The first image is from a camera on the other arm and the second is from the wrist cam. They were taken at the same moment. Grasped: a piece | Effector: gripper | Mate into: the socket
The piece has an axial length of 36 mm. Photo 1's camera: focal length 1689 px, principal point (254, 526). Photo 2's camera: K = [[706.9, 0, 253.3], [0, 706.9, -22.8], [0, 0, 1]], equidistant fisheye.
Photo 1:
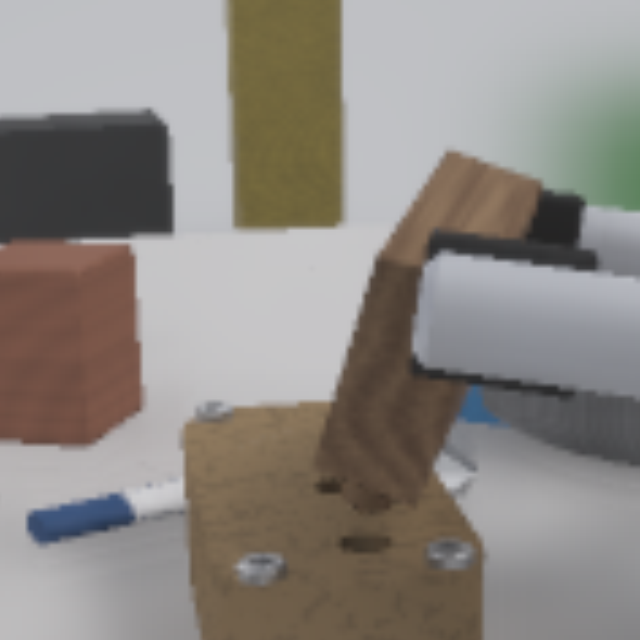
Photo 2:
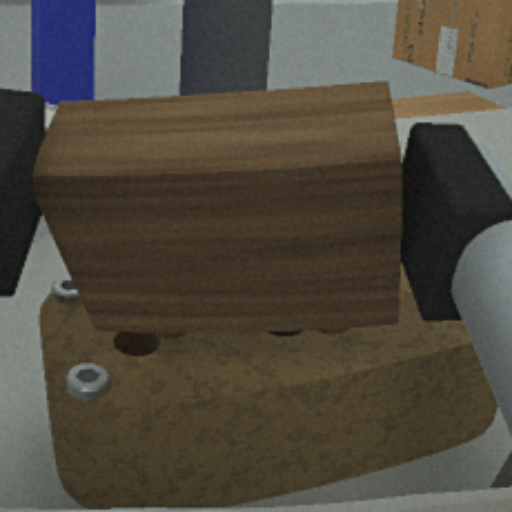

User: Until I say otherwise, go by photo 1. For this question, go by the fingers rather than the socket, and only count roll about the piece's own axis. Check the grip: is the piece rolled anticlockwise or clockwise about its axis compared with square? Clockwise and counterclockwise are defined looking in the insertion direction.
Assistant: Clockwise

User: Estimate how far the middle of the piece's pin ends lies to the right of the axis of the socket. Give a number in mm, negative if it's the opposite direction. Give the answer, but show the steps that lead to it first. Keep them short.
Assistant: Lower end at (385, 460), socket at (351, 513)
Gap along the axis ≈ 5.5 mm
Pushed straight in, it lands at (386, 500)
Its miss has a component of 35.3 px to the right
Scale that way ≈ 7.59 px/mm
Offset = 35.3 / 7.59 = 4.7 mm
Answer: 4.7

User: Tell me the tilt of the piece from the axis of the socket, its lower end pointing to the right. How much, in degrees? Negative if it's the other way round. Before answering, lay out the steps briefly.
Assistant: Lower end at (385, 460)
30 mm back along its center line: (453, 259)
If it were straight, that would be at (383, 234)
The difference has a component of 68.1 px to the right
At about 8.08 px/mm, that's 68.1 / 8.08 = 8.4 mm
Its upper end leans asin(8.4 / 30) = 16° that way, so its lower end points to the left
Answer: -16

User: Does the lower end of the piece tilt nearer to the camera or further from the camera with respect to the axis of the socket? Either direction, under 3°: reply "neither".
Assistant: Further

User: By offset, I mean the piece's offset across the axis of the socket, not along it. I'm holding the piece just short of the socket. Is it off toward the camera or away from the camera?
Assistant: It's off away from the camera.

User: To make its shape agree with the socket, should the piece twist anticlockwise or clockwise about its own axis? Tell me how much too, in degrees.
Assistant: 22° anticlockwise

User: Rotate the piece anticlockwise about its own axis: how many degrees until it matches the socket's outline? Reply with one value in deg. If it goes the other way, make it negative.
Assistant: 22

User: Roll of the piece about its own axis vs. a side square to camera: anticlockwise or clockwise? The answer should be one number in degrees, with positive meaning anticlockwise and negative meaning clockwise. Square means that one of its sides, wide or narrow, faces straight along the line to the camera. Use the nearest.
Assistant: -4
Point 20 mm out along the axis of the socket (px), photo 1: (348, 364)
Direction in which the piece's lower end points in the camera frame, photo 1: [-0.23, 0.80, 0.55]
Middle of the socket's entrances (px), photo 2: (211, 333)
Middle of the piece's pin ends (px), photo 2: (252, 321)
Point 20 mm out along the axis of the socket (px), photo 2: (217, 219)
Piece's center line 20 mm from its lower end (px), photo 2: (232, 228)
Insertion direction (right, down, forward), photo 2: [-0.06, 0.99, 0.14]
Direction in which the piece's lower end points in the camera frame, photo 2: [0.12, 0.89, 0.45]
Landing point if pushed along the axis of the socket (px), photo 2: (250, 351)
